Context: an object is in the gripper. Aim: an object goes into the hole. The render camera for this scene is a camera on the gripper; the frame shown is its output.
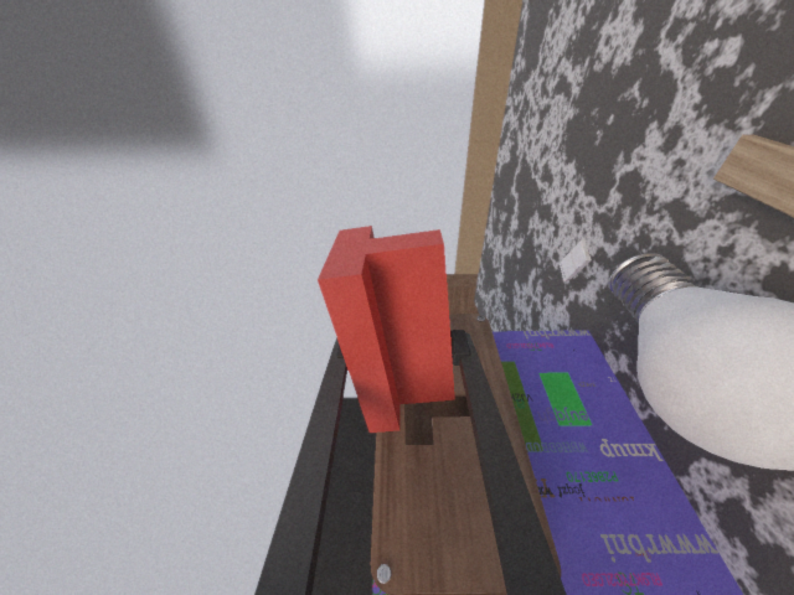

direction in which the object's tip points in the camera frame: [0.15, 0.82, 0.55]
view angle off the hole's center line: 27 deg

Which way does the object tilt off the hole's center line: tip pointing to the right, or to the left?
right

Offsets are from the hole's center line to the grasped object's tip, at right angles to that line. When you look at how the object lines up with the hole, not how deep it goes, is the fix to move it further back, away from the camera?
Yes

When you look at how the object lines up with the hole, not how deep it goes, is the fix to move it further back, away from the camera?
Yes
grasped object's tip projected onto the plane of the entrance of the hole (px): [412, 405]

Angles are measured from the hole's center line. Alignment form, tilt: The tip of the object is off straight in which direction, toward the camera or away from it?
The tip is off straight by 9° toward the camera.
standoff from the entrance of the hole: 14.7 mm
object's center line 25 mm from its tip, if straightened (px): [413, 365]
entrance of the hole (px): [442, 404]
